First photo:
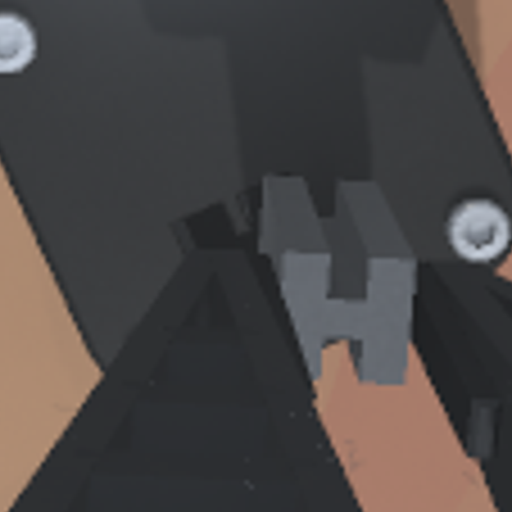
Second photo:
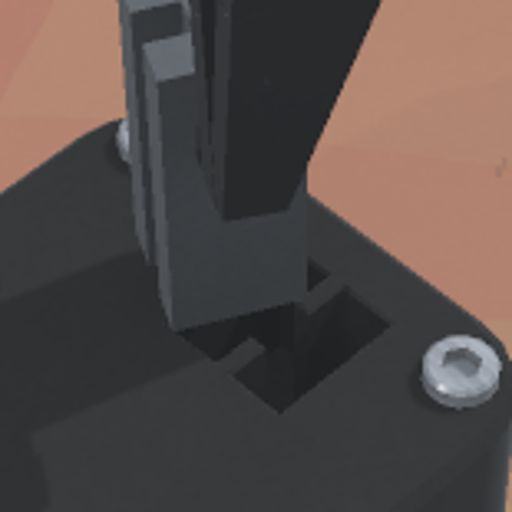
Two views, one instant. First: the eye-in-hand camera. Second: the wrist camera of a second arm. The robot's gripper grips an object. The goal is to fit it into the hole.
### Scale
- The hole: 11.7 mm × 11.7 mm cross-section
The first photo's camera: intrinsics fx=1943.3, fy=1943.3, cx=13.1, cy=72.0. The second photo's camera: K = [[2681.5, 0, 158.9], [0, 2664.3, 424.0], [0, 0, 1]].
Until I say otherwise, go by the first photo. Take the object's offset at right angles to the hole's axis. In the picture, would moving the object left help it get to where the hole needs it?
Yes

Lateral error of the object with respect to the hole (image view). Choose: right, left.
Right

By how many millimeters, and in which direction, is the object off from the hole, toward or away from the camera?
1.2 mm toward the camera

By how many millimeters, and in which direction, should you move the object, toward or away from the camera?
1.2 mm away from the camera

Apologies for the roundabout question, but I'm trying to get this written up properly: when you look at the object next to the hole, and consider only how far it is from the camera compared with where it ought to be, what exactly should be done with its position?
Move it farther from the camera

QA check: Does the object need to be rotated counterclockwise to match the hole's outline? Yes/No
Yes

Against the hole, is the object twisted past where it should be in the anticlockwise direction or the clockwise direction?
clockwise
